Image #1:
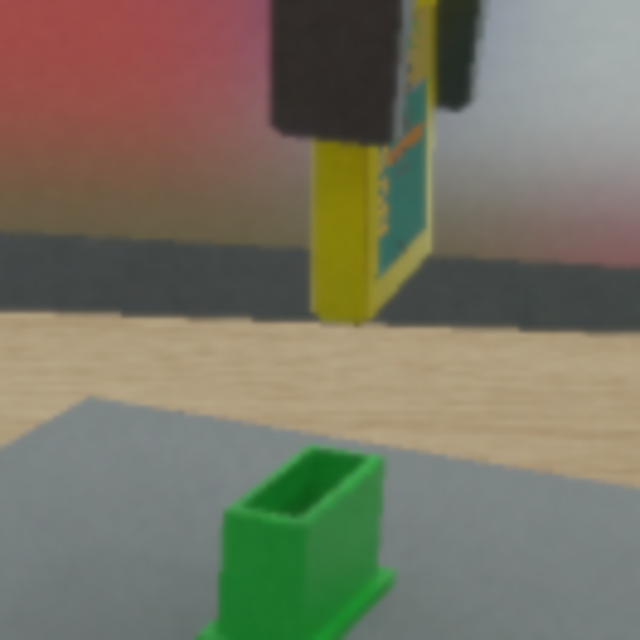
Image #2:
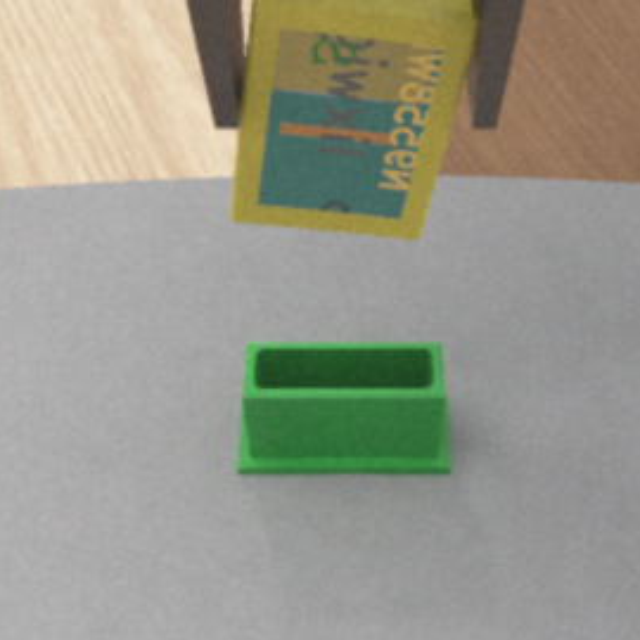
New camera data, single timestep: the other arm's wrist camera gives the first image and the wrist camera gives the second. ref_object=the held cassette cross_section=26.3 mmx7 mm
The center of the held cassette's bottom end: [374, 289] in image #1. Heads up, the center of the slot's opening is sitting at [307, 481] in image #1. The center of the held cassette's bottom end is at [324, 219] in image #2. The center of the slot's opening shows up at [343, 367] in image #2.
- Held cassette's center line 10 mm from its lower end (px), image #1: [374, 213]
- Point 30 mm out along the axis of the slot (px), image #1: [321, 248]
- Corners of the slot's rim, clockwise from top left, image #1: [238, 507], [314, 447], [371, 457], [300, 518]
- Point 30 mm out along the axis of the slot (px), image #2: [341, 225]
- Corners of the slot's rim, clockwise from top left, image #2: [255, 348], [432, 348], [434, 388], [252, 388]
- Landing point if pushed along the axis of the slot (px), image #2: [328, 336]
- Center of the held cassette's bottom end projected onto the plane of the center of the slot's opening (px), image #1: [361, 484]
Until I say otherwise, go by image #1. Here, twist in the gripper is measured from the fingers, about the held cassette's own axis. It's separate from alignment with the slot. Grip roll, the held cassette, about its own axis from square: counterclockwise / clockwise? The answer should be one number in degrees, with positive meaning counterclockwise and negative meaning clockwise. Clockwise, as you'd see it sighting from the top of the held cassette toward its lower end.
0
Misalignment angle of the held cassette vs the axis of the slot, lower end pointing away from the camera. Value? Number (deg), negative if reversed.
8
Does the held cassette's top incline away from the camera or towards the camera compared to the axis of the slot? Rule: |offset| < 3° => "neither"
Towards
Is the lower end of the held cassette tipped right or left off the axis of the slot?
Right
